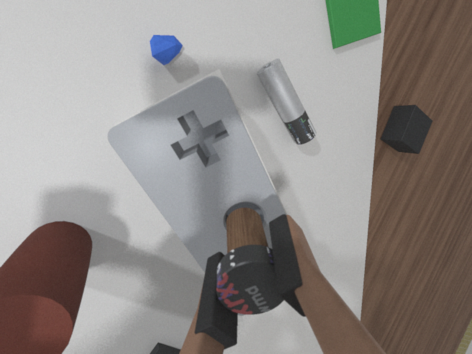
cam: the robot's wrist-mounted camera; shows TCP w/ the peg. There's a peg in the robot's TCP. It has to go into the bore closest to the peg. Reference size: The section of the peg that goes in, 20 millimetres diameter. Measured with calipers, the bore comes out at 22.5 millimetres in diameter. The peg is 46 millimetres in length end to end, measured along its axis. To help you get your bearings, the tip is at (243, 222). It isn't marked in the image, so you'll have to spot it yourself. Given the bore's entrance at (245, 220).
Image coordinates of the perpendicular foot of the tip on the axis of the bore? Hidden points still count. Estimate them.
(245, 222)

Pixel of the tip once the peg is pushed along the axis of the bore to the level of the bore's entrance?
(243, 221)

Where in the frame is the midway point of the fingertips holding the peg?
(252, 246)

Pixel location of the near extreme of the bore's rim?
(242, 203)

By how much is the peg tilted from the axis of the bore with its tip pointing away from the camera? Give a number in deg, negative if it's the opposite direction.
0

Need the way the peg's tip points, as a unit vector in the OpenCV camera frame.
[-0.06, -0.40, 0.92]

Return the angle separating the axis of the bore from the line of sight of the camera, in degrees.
35

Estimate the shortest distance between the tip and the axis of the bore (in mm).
1.0
